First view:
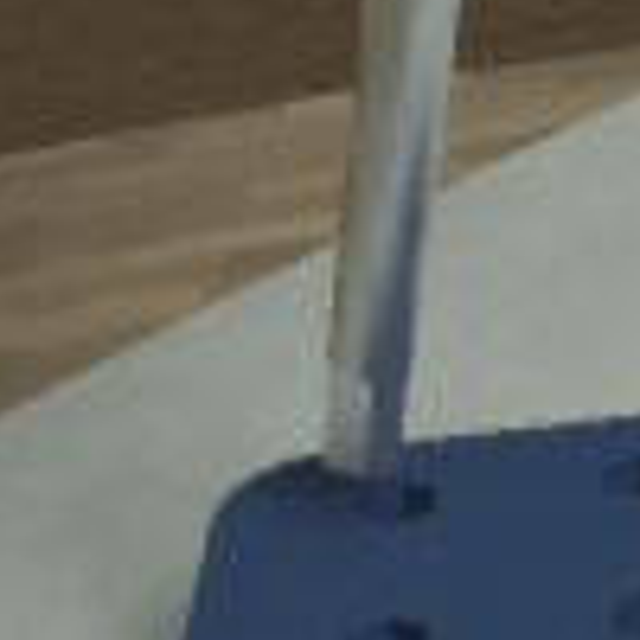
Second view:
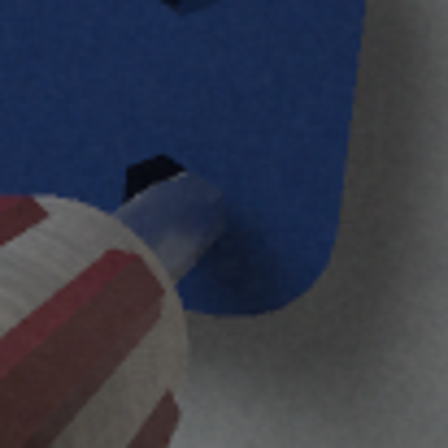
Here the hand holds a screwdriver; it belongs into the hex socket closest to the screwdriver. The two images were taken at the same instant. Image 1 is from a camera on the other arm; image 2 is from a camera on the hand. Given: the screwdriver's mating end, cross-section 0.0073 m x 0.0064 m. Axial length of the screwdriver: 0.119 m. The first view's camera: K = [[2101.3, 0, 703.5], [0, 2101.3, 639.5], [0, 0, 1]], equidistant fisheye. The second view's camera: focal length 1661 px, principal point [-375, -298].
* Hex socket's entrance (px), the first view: [397, 503]
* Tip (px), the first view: [359, 459]
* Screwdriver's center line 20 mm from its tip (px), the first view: [381, 254]
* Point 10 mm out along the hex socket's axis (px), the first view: [378, 402]
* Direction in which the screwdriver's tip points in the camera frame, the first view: [-0.18, 0.78, 0.60]
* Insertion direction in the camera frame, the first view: [0.08, 0.82, 0.56]
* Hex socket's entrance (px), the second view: [159, 191]
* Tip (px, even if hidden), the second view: [190, 206]
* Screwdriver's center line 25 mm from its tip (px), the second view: [145, 246]
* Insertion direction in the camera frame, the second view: [0.23, 0.03, 0.97]
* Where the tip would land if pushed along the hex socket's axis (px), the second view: [185, 193]
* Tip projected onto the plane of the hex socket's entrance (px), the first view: [369, 508]
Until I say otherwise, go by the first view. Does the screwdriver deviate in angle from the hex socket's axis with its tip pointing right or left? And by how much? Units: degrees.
13.8° left
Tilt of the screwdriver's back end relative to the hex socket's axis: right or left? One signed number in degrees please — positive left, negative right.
-13.8
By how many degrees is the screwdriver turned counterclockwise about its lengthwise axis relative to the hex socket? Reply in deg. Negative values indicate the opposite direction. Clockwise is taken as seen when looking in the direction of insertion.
7.0
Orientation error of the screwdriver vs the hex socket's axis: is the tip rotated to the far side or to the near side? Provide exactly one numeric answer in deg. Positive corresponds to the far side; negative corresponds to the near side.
6.7
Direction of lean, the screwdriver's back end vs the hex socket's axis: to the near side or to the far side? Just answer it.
Near side
